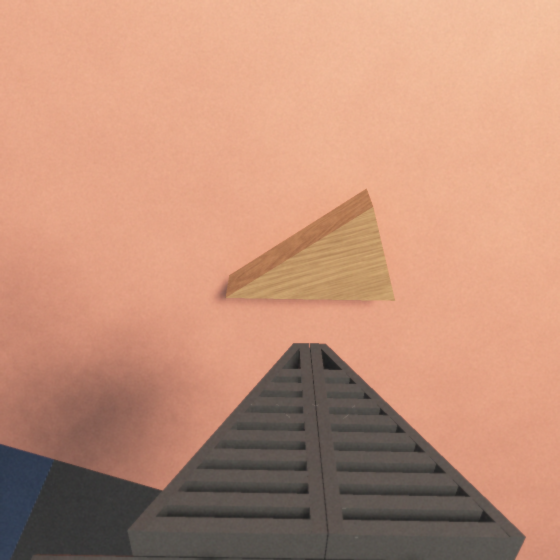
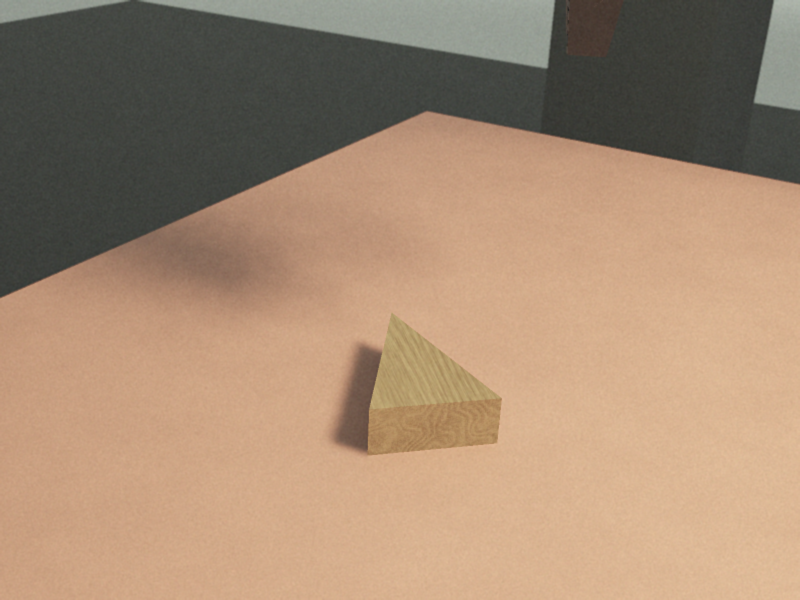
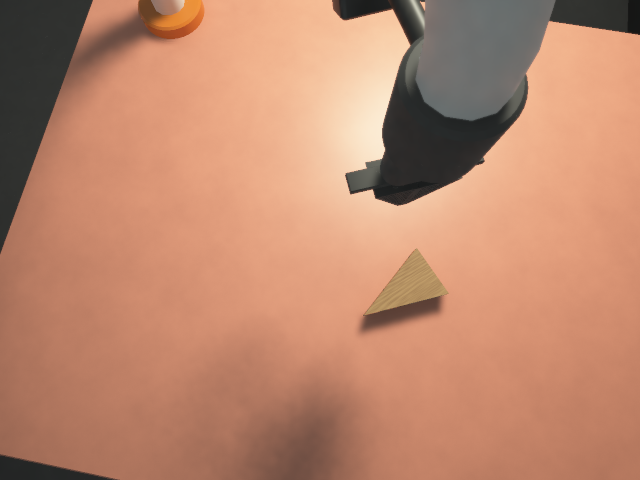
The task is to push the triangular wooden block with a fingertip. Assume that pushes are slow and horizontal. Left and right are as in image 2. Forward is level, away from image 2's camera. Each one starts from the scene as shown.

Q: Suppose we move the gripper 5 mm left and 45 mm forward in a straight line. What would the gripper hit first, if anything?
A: Nothing

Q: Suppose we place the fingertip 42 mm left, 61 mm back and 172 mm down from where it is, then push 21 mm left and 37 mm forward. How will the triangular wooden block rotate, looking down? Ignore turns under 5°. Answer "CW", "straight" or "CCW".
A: straight

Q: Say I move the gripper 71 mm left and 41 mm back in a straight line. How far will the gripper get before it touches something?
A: All the way

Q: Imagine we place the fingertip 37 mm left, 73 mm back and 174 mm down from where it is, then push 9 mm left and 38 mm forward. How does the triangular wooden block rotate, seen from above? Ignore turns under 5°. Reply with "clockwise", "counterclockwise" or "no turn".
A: counterclockwise

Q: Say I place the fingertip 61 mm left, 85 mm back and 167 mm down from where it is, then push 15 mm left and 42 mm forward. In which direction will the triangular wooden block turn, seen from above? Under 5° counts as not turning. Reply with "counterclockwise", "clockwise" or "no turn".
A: clockwise

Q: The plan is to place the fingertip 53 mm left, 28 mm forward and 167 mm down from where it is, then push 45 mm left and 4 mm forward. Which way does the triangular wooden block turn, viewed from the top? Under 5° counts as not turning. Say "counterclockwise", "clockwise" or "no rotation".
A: counterclockwise

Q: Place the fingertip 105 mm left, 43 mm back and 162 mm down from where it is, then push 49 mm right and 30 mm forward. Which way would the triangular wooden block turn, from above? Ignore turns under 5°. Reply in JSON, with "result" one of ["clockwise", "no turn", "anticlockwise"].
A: {"result": "anticlockwise"}

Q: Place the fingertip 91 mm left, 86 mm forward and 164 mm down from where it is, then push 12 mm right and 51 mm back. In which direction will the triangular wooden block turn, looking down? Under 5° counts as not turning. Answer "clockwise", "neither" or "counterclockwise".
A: neither

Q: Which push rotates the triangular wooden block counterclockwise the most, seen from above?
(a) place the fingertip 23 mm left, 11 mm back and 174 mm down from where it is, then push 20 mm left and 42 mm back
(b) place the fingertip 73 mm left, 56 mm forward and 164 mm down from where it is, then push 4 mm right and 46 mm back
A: (b)
